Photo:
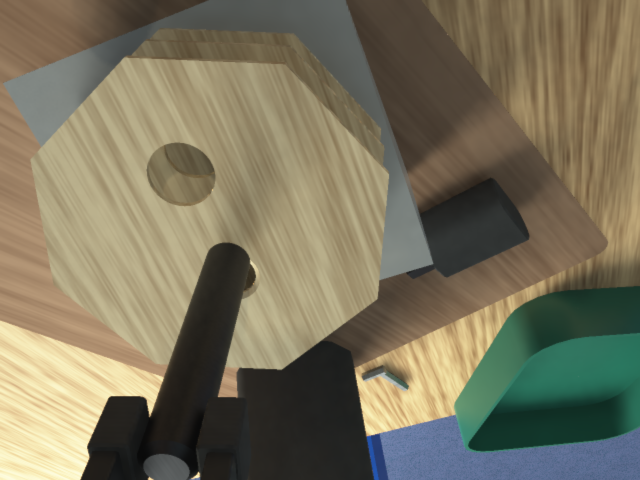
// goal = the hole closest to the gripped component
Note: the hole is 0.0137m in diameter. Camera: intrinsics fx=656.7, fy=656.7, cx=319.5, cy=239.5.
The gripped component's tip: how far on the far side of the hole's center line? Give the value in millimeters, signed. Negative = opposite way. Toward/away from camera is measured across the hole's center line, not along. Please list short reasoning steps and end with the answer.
Leading end at (229, 257), hole at (232, 277)
Gap along the axis ≈ 2.2 mm
Pushed straight in, it lands at (230, 253)
Its miss has a component of 22.1 px towards the camera
Scale that way ≈ 2.85 px/mm
Offset = 22.1 / 2.85 = 7.8 mm
Final answer: -7.8
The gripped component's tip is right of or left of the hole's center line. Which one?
left
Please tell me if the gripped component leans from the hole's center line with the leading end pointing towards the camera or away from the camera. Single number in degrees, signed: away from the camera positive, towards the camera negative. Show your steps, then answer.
If it were straight, the gripped component would be seen about 31° from end-on
It's seen about 36° from end-on
Its back end leans 36 - 31 = 5° away from the camera, so its leading end points towards the camera
Final answer: -5
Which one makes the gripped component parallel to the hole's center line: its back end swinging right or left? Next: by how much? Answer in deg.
0°
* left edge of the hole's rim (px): (210, 271)
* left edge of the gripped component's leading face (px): (214, 253)
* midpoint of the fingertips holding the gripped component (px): (181, 426)
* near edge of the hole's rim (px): (238, 258)
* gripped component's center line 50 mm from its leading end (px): (192, 380)
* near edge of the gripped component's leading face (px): (232, 245)
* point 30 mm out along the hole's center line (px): (217, 337)
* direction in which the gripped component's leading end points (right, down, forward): [0.05, -0.54, 0.84]
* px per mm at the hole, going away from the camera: 2.8
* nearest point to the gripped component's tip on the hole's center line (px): (231, 281)
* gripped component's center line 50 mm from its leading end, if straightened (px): (197, 367)
